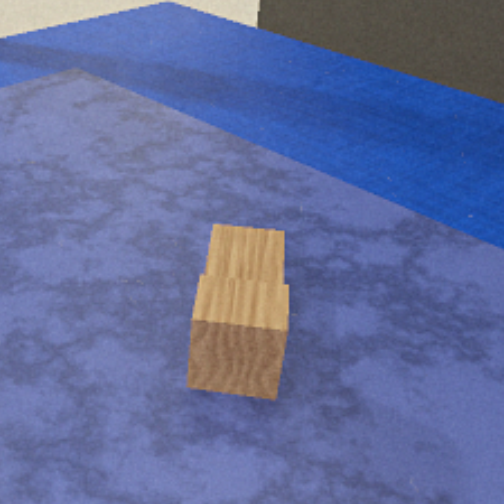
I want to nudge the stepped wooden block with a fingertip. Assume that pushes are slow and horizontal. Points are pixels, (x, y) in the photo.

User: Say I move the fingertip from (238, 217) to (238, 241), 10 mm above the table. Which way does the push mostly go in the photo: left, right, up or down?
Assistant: down

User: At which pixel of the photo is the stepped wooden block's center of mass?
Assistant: (240, 306)

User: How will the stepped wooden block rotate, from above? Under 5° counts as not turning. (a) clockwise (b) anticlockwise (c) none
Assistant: c
